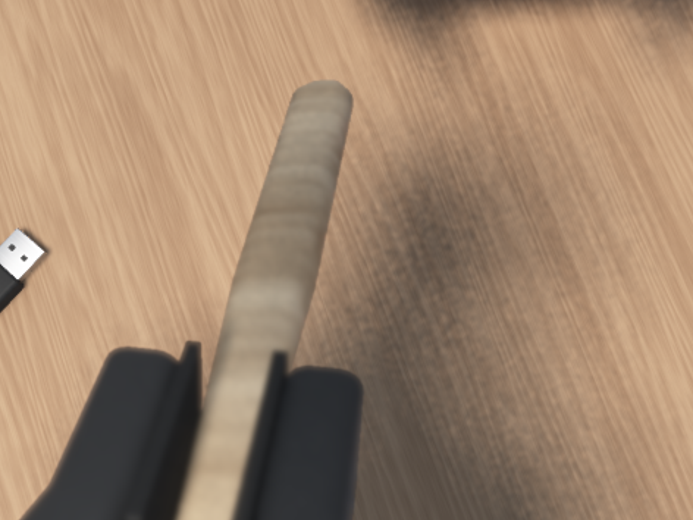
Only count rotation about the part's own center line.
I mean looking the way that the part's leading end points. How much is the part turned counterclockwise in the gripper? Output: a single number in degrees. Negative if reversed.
9.2
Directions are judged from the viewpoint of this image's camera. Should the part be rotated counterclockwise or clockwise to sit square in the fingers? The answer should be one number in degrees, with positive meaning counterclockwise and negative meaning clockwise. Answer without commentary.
-9.2
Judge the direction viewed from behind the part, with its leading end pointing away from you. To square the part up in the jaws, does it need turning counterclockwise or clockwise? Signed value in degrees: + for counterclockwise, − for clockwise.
-9.2
